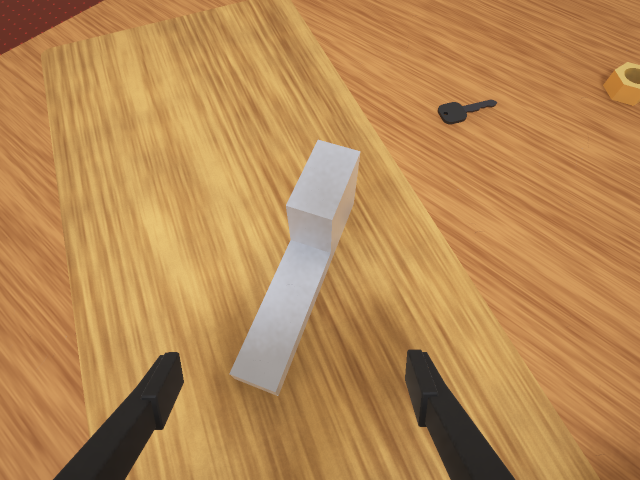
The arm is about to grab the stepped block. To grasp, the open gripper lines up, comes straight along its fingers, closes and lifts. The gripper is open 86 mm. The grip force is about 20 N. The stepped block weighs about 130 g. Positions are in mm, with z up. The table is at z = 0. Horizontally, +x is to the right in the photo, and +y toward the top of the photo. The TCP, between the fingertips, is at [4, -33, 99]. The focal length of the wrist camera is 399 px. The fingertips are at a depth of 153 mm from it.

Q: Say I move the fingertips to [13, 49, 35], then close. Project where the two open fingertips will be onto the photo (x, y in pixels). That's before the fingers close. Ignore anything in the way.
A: [250, 250] and [388, 249]

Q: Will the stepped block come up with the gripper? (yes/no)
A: no

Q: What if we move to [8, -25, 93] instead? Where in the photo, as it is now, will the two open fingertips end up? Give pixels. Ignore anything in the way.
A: [200, 349] and [412, 347]

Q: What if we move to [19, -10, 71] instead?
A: [240, 328] and [422, 326]

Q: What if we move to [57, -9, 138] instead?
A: [321, 268] and [584, 265]

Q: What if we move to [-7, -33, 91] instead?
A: [161, 371] and [375, 368]
